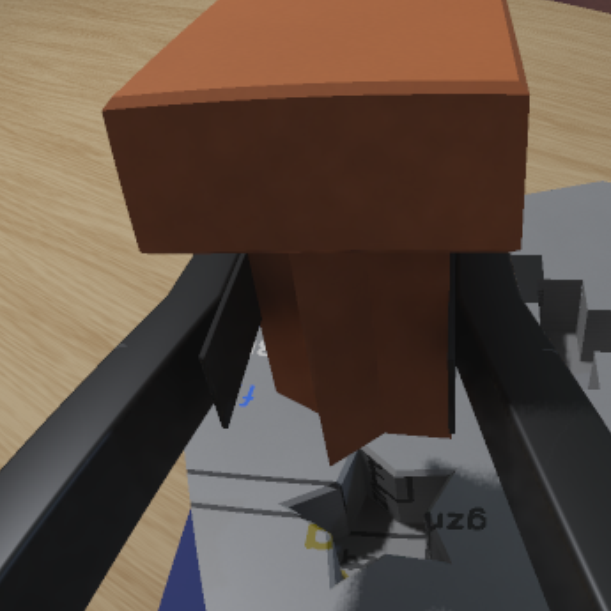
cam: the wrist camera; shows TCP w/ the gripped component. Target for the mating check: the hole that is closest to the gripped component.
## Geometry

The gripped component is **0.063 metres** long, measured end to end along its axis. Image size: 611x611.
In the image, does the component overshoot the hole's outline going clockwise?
No.
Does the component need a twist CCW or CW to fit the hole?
It needs a 2° twist CW.
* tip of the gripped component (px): (371, 393)
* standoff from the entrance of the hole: 29.7 mm
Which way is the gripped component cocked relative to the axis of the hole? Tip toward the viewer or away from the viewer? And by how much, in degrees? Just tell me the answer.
0°
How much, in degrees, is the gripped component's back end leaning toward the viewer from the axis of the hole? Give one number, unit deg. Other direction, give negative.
0
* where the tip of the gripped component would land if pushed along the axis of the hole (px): (384, 494)
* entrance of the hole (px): (374, 510)
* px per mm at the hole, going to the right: 5.0
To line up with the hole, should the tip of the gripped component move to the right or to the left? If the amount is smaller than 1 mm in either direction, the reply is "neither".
left
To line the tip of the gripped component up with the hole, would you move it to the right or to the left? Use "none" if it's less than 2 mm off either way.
left
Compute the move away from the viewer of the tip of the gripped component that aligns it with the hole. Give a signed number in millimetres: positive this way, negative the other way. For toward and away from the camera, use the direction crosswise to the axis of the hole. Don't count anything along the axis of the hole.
-3.6
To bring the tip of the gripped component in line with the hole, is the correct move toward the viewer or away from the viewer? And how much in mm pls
toward, 3.6 mm
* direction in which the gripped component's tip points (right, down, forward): [0.00, 0.79, 0.61]
